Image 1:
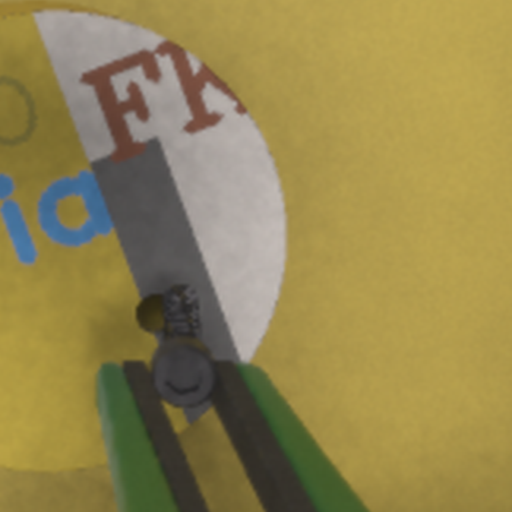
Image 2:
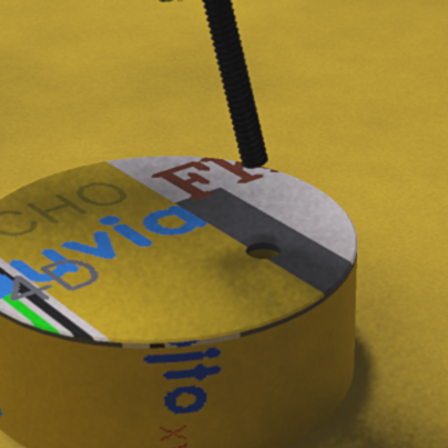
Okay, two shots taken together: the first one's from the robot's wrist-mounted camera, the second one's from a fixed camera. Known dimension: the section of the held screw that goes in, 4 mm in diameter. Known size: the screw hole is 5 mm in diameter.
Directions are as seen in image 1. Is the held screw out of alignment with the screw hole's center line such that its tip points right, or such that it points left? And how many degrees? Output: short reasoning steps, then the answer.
Tip at (180, 300)
30 mm back along its center line: (183, 375)
If it were straight, that would be at (249, 381)
The difference has a component of 64.7 px left
At about 10.71 px/mm, that's 64.7 / 10.71 = 6.0 mm
Its back end leans asin(6.0 / 30) = 12° that way, so its tip points right
Final answer: 12° right

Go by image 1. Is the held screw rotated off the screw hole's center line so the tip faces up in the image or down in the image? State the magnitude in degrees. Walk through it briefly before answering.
Tip at (180, 300)
30 mm back along its center line: (183, 375)
If it were straight, that would be at (249, 381)
The difference has a component of 4.0 px up in the image
At about 10.34 px/mm, that's 4.0 / 10.34 = 0.4 mm
Its back end leans asin(0.4 / 30) = 1° that way, so its tip points down in the image
Final answer: 1° down

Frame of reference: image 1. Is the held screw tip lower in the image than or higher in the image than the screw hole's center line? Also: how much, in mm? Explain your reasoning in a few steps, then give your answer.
Tip at (180, 300), screw hole at (155, 313)
Gap along the axis ≈ 11.6 mm
Pushed straight in, it lands at (159, 275)
Its miss has a component of 38.2 px up in the image
Scale that way ≈ 8.11 px/mm
Offset = 38.2 / 8.11 = 4.7 mm
Final answer: 4.7 mm higher

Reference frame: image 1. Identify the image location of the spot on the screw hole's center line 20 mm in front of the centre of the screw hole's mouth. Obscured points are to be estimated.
(192, 362)

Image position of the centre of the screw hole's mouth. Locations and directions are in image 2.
(263, 250)

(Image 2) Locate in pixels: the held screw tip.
(255, 162)

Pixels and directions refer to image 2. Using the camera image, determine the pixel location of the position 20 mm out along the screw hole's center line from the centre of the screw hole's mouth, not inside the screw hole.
(262, 120)

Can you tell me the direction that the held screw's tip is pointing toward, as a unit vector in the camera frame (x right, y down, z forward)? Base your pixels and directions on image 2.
[0.17, 0.83, 0.52]

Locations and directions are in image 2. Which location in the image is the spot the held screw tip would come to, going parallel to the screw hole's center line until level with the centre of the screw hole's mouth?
(255, 235)

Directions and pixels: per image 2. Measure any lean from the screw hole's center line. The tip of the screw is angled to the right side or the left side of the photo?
It is angled to the right side.

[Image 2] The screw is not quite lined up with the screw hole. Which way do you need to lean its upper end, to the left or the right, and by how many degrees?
To the right, 11°
